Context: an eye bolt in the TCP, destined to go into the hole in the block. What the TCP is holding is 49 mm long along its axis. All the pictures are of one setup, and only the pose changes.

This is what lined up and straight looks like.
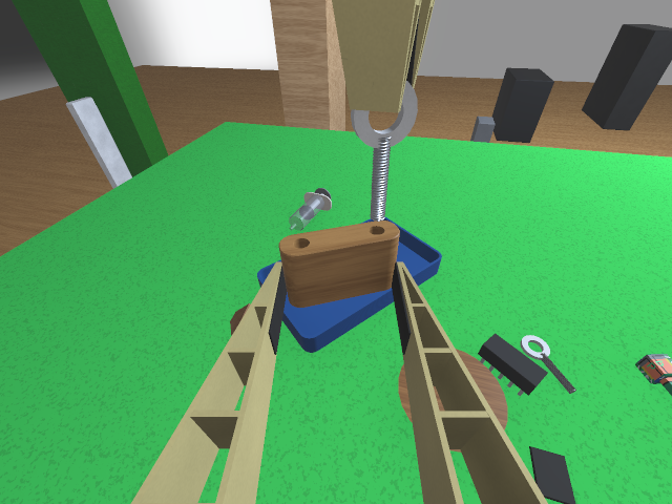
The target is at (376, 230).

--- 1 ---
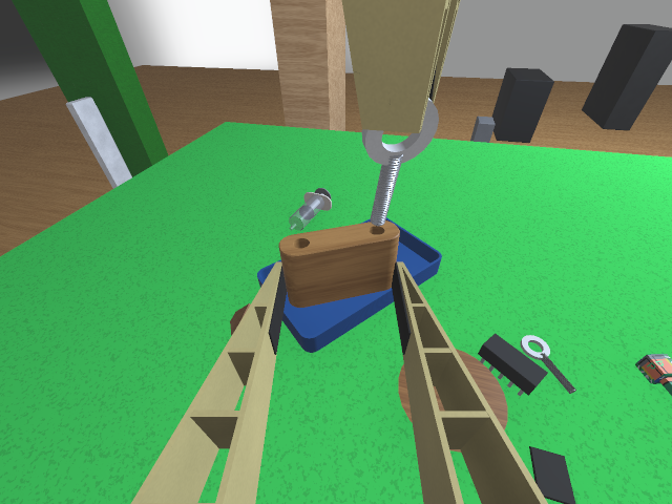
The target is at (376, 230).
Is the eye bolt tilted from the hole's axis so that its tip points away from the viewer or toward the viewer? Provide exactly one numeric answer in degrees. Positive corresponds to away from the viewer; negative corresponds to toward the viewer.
17
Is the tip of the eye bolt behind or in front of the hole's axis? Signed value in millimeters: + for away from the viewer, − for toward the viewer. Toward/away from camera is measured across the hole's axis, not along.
-3

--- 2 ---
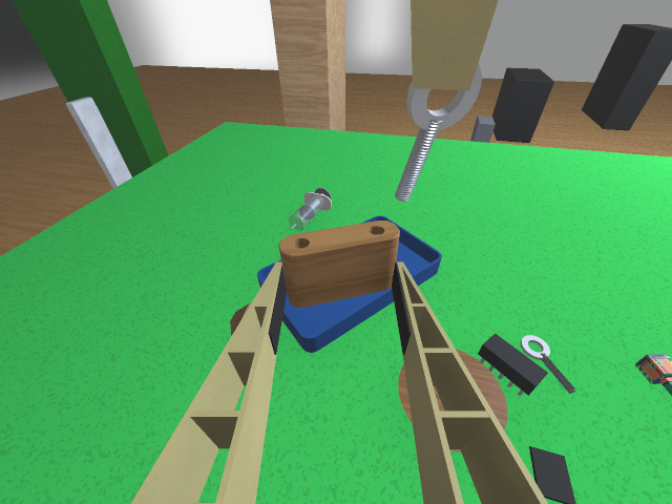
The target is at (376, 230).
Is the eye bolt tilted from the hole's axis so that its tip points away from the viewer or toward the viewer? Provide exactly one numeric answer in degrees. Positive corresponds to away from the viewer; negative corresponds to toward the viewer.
9
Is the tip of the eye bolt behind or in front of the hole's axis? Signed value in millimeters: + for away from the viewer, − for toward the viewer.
4

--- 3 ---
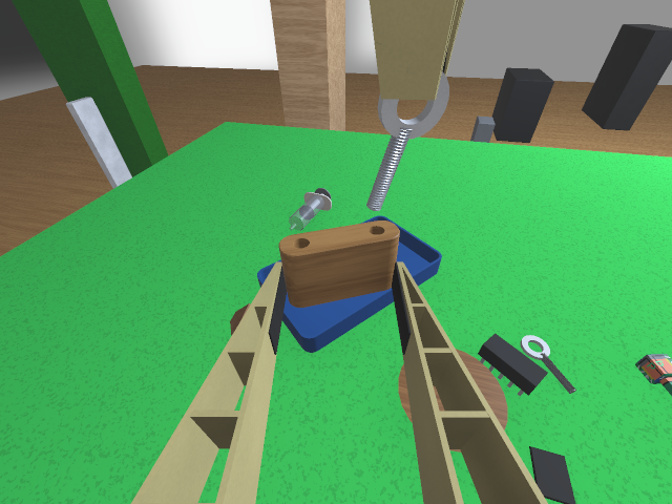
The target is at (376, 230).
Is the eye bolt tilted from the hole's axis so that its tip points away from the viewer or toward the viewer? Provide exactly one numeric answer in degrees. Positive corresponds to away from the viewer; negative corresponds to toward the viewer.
3
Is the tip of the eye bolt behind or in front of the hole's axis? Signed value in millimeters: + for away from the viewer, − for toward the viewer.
0

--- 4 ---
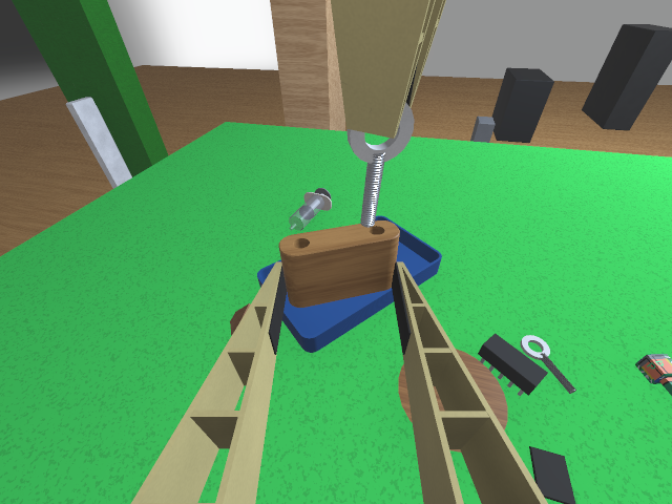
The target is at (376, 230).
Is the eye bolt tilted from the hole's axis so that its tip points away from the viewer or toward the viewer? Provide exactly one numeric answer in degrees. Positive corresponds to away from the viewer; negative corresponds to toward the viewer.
7
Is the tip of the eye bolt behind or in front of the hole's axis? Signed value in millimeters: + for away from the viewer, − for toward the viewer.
2

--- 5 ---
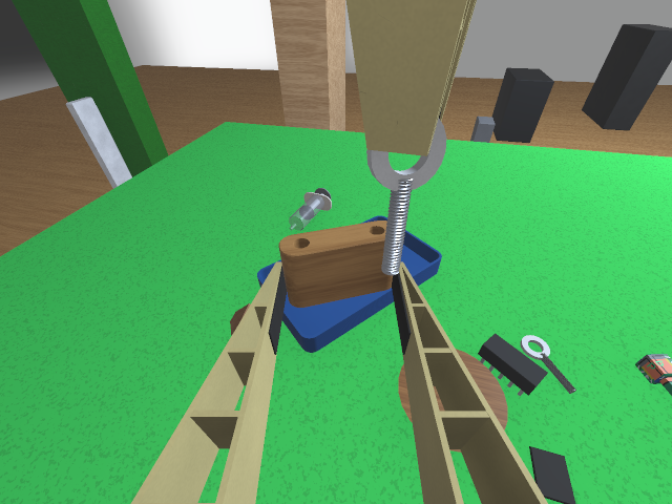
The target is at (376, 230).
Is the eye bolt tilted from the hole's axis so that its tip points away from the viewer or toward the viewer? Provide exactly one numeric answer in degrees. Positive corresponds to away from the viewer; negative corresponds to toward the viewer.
-7
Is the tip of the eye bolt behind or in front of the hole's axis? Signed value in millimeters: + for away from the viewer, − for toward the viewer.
-27

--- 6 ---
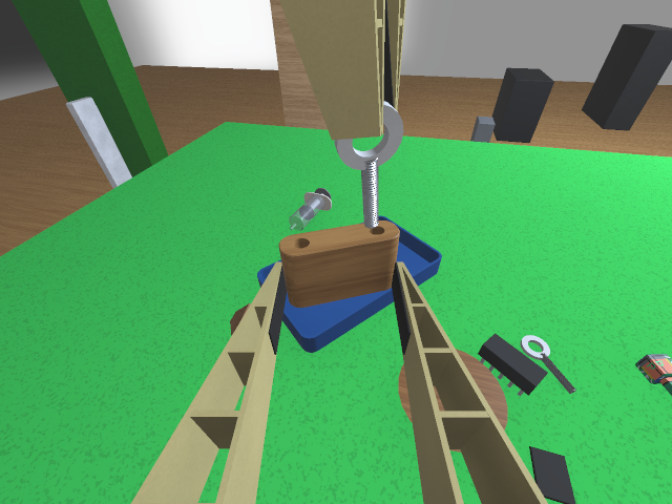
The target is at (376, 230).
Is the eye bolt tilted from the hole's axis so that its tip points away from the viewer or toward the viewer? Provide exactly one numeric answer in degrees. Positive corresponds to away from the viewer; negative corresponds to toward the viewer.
14
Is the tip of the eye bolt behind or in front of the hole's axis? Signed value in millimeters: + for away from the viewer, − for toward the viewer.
1

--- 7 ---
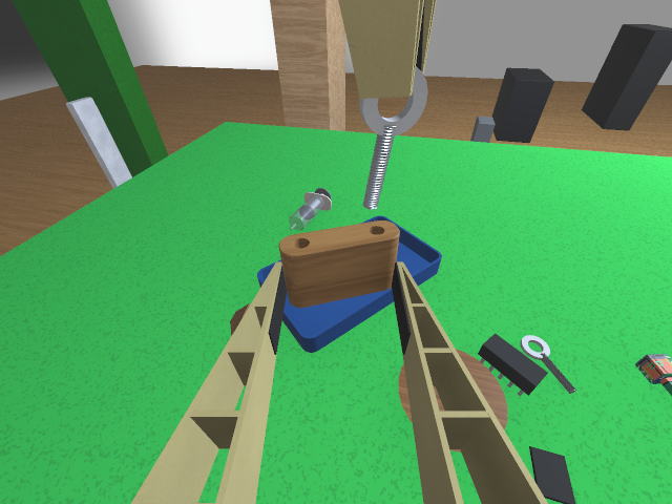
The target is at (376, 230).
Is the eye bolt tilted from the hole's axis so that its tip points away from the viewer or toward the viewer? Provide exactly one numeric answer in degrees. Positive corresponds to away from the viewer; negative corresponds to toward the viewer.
1
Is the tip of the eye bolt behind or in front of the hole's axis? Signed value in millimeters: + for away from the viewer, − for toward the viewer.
2
